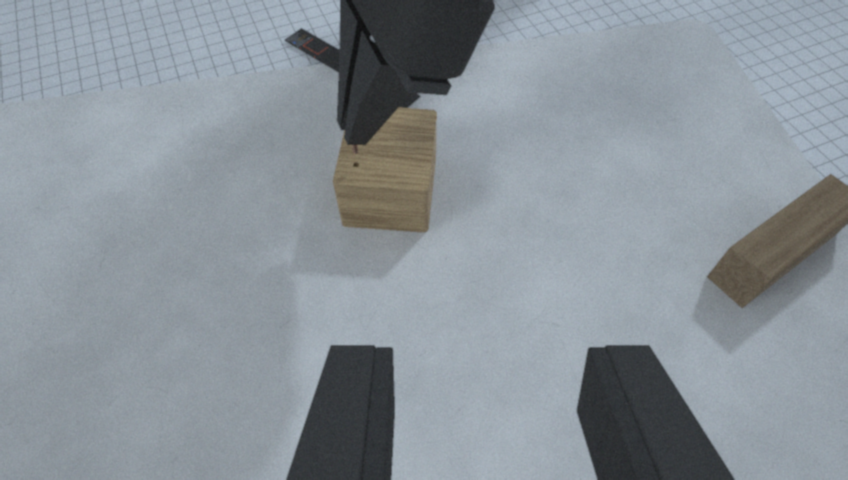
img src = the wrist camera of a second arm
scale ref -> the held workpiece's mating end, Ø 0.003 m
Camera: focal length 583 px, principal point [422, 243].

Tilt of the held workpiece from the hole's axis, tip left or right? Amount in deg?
left, 2.3°
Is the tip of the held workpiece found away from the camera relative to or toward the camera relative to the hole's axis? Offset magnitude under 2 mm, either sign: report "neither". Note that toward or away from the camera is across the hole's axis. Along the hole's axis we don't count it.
neither
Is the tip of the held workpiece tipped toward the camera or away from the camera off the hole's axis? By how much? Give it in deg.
Can't tell exactly from this view: probably between 10.0° toward and 26.0° away. I'd look again from closer, or from another side.
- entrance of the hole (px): [356, 164]
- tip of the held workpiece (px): [355, 152]
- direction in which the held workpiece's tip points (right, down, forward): [-0.02, 0.62, 0.78]
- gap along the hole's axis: 10.9 mm
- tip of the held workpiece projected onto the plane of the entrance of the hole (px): [357, 165]
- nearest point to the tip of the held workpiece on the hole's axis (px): [354, 151]
